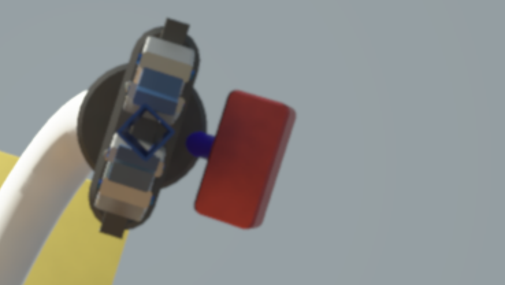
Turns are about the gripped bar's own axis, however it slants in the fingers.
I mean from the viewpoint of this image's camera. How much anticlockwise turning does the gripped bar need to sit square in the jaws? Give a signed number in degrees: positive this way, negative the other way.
26
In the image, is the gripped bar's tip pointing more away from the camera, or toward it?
Toward
